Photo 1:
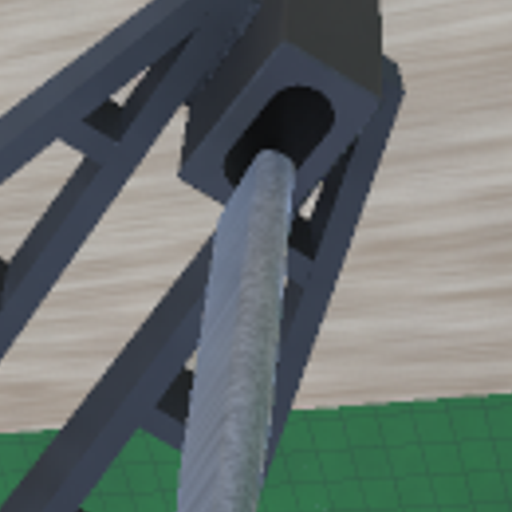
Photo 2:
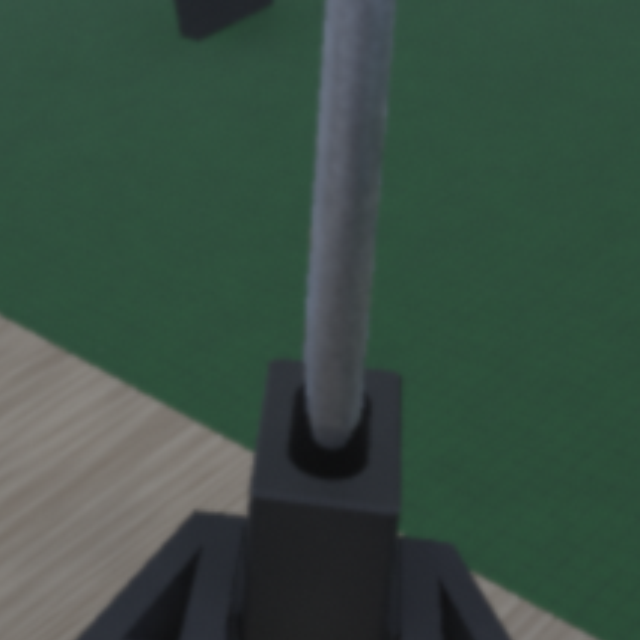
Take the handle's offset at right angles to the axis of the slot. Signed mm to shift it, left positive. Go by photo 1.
-1.8 mm

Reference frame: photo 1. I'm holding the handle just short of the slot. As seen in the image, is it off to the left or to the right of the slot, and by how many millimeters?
To the left, 1.8 mm

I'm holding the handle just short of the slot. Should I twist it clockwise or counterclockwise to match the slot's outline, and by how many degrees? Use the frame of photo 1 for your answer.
Clockwise, 7.1 degrees.

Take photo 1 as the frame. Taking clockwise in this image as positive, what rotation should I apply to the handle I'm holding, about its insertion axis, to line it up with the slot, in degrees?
+7.1°

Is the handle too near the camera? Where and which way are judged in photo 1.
No

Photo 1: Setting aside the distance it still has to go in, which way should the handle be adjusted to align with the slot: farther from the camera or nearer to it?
Nearer

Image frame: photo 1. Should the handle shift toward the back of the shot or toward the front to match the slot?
Toward the front
